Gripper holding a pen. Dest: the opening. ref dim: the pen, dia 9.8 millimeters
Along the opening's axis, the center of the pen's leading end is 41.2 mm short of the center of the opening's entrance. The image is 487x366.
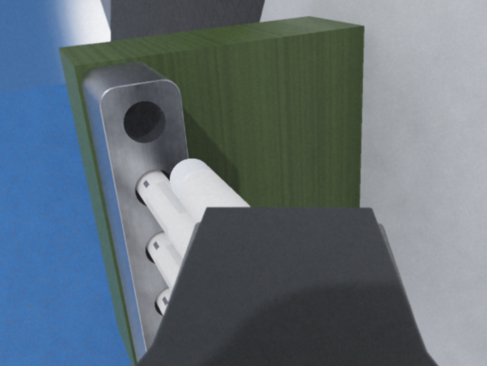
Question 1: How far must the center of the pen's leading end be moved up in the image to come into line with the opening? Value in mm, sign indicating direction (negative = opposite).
2.9

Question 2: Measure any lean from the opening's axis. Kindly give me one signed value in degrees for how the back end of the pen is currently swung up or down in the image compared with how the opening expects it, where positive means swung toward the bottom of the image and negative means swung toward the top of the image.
-4°

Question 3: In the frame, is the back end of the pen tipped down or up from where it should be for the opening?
up

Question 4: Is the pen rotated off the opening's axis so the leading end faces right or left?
right

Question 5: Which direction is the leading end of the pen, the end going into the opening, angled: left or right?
right

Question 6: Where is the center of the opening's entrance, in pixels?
(144, 122)

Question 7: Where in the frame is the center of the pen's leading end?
(190, 178)

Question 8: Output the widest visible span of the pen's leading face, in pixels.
34 px

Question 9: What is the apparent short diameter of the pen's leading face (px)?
31 px

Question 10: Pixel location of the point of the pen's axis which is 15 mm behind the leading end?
(206, 197)

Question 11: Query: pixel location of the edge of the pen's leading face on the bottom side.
(191, 194)

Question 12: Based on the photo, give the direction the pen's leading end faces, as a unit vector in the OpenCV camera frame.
[-0.33, -0.33, 0.88]

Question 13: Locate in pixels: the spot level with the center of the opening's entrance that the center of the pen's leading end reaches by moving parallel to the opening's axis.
(146, 132)
